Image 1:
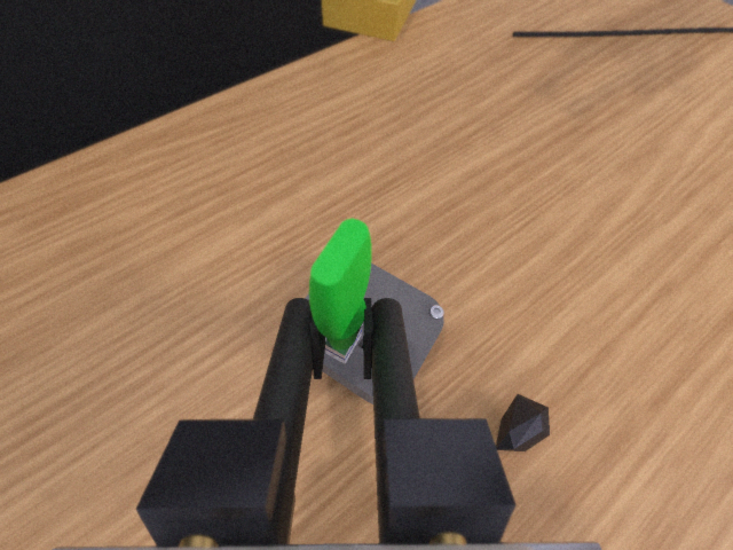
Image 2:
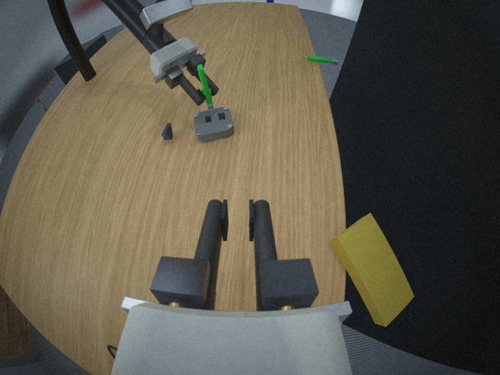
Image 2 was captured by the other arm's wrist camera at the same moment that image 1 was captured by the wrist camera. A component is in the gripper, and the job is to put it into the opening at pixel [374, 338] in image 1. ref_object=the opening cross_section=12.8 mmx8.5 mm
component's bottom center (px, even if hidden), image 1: [343, 344]
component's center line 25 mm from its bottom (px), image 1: [343, 324]
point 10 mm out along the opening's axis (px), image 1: [376, 329]
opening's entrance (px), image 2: [208, 119]
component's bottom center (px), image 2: [211, 108]
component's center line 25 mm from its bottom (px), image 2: [207, 96]
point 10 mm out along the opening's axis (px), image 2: [207, 114]
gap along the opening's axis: 8.8 mm
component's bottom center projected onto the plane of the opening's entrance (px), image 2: [212, 113]
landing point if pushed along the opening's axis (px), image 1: [344, 351]
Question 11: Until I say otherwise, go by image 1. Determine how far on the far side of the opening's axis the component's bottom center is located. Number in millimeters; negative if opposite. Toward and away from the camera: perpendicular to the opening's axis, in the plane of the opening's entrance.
-5.9
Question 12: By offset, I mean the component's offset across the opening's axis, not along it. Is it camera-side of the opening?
Yes.
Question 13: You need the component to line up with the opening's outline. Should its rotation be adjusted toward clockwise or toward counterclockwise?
It should be adjusted toward clockwise.
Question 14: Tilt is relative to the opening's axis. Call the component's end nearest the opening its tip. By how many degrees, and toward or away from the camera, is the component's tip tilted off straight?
3 degrees, away from the camera.
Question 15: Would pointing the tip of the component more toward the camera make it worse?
No
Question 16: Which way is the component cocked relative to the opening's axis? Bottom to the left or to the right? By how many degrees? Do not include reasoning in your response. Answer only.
left, 1 degree
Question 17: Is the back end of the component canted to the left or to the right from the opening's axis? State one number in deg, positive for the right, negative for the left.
1
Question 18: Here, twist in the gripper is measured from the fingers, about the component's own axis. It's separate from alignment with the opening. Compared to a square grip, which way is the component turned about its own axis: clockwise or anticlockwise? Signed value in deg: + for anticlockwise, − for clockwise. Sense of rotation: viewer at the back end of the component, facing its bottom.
-29
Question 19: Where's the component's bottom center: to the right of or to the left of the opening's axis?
left
